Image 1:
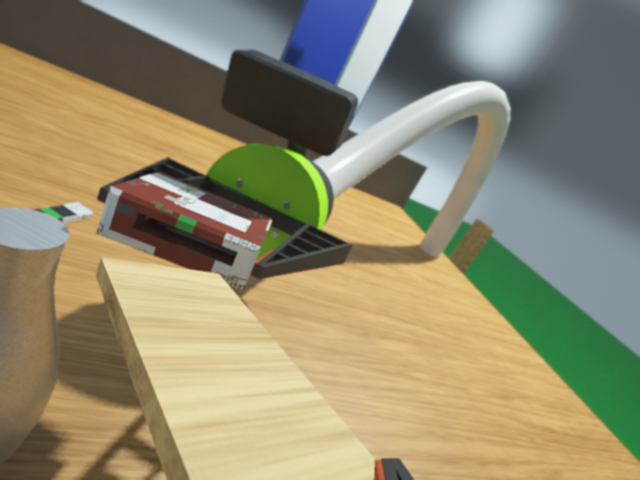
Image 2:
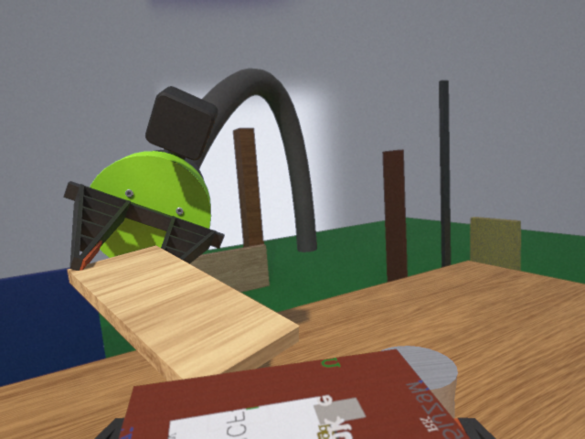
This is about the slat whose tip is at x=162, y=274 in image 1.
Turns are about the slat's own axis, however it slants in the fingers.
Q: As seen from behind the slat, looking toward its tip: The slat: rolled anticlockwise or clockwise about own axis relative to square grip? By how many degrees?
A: 28° clockwise
